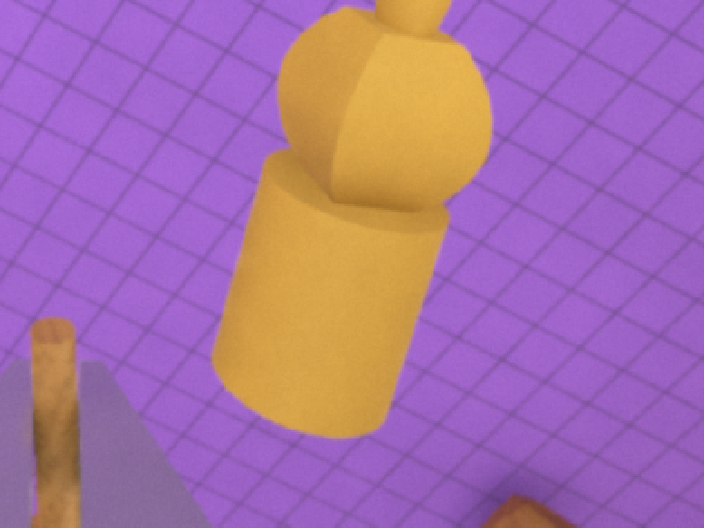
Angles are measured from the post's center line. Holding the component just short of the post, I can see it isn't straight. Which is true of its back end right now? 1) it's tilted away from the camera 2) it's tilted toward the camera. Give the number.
1
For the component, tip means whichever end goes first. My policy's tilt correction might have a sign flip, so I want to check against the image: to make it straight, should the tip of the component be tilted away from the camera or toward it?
The tip should be tilted away from the camera.
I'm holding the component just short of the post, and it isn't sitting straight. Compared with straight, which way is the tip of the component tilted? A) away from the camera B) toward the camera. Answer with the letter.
B
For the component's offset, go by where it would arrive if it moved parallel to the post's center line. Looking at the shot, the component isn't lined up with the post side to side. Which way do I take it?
Left
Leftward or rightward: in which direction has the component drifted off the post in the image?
Rightward
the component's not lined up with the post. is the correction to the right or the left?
to the left
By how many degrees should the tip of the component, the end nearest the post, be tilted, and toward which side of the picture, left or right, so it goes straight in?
14° to the right
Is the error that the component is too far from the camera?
No
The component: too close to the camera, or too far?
Too close
